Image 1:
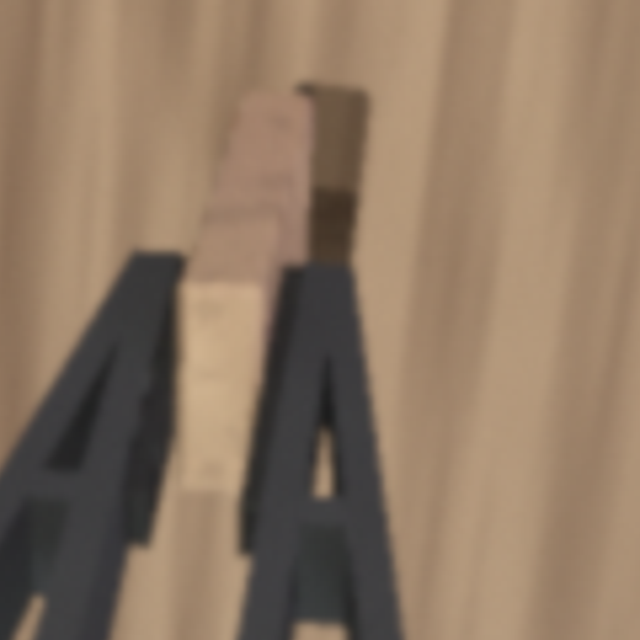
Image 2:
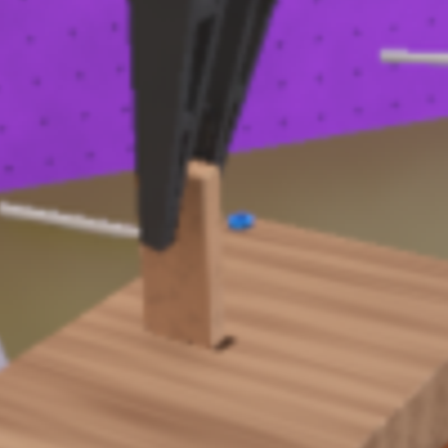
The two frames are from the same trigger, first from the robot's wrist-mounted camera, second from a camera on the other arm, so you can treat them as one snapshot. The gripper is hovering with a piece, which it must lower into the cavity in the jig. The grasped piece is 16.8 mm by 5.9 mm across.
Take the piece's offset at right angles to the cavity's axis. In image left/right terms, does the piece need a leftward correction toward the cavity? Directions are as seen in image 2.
No
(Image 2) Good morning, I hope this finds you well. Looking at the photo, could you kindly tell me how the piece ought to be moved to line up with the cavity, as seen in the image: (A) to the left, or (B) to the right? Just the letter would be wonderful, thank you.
B
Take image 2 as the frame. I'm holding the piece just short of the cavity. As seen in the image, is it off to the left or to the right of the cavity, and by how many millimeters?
To the left, 2.6 mm
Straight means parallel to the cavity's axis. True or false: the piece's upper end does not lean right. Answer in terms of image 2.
false
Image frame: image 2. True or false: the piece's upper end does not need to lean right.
true
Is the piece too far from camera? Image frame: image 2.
No
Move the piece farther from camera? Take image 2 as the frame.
Yes
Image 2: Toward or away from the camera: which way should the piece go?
Away from the camera
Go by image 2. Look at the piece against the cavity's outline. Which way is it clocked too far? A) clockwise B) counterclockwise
B
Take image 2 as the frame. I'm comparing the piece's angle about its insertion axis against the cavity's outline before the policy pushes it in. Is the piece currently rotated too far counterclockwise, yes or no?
Yes.
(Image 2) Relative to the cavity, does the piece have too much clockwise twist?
No.
